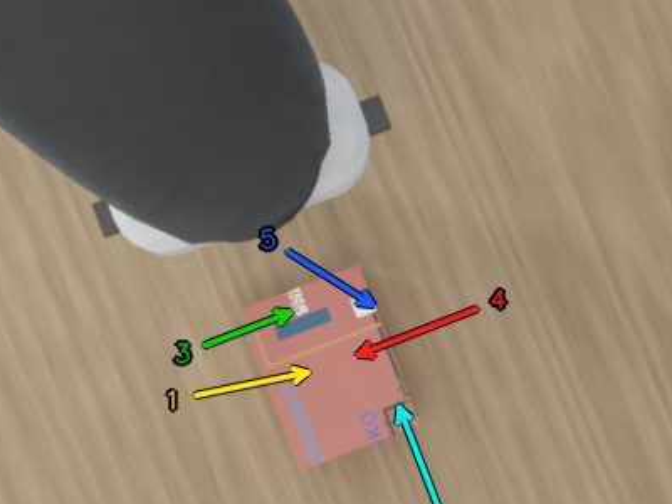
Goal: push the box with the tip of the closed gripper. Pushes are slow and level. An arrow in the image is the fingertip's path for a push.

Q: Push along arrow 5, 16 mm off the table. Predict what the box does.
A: It slides, and turns clockwise by about 30° (seen from above).
